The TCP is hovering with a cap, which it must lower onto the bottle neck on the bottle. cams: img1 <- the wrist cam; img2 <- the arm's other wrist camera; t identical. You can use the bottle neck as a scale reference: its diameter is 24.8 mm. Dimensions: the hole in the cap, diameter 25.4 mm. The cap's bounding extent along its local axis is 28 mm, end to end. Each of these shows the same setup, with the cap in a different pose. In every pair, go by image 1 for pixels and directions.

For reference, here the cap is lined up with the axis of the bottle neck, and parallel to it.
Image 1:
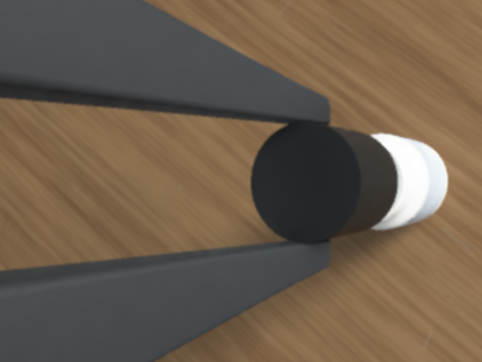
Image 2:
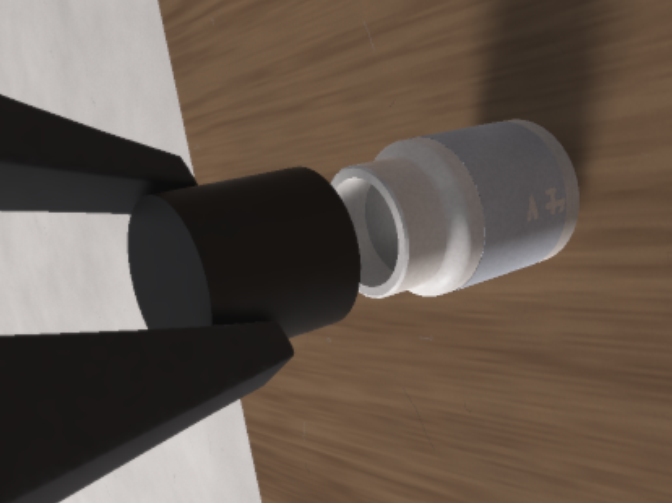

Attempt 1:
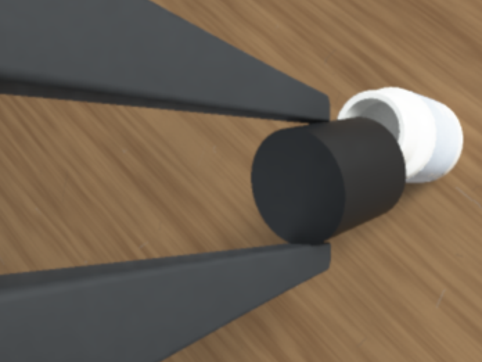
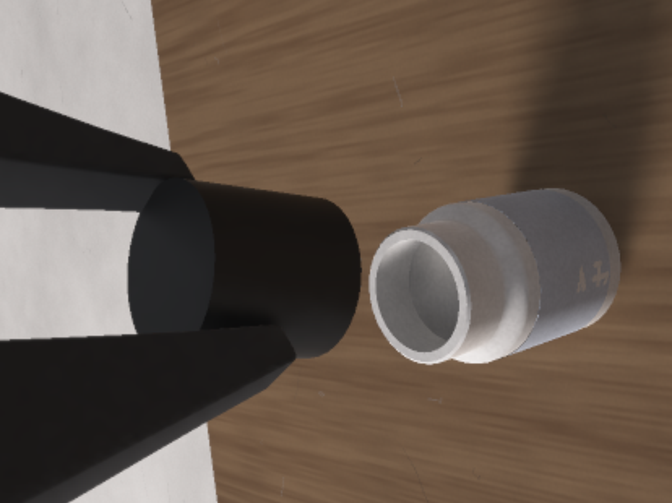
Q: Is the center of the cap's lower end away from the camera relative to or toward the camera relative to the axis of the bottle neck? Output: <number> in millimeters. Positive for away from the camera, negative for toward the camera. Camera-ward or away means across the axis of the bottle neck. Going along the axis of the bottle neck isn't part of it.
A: -6.6
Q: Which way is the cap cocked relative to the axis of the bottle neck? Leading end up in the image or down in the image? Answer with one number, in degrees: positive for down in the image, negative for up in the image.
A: -12
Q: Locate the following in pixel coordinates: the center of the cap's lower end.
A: [362, 167]

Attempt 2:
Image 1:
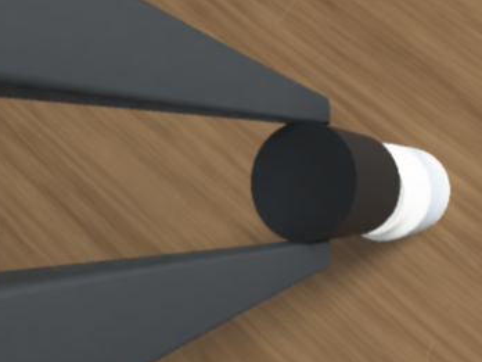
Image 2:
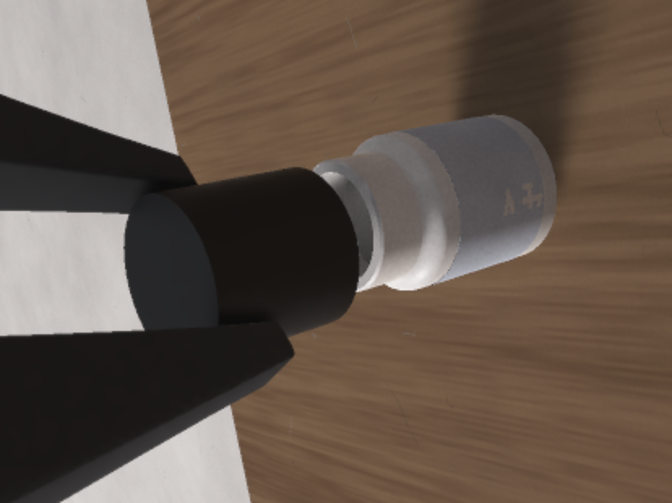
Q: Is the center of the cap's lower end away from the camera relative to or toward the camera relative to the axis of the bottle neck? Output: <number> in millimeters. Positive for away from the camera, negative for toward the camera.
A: +0.2
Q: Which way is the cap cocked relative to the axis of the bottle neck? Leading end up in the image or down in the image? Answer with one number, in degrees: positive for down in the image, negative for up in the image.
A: +2
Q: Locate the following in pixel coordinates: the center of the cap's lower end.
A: [353, 184]

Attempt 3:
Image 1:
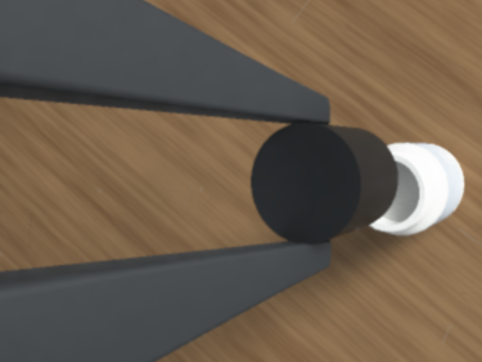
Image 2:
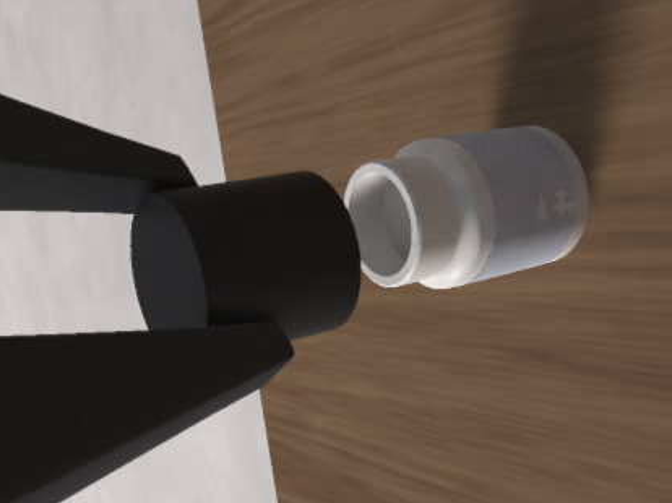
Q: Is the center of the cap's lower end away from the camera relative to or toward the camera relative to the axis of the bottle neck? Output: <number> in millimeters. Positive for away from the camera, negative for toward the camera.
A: +3.3
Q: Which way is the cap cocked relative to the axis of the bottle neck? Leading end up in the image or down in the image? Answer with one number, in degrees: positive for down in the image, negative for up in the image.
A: 0
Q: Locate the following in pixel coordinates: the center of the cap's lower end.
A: [350, 178]

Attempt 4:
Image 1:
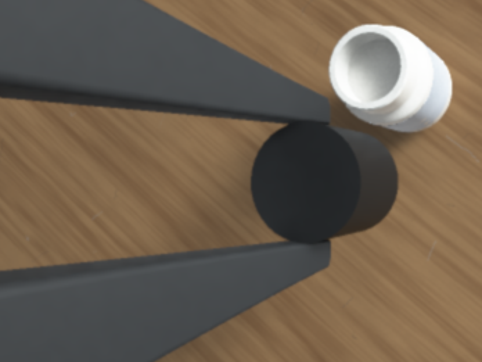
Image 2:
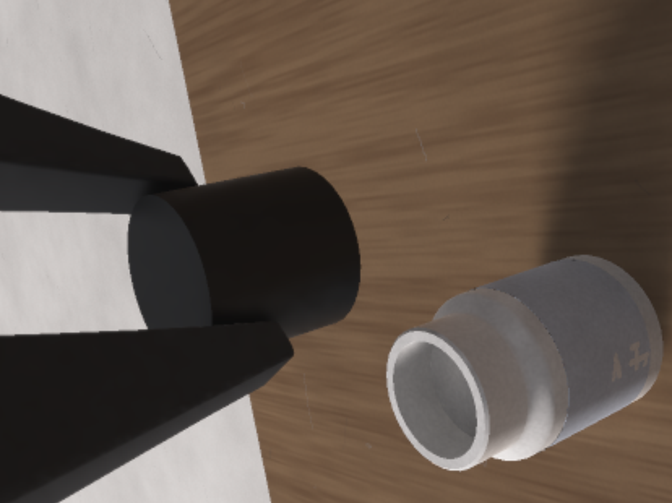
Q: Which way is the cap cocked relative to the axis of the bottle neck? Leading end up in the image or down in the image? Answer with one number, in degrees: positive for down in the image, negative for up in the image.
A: 0
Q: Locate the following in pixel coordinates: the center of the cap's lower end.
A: [350, 181]
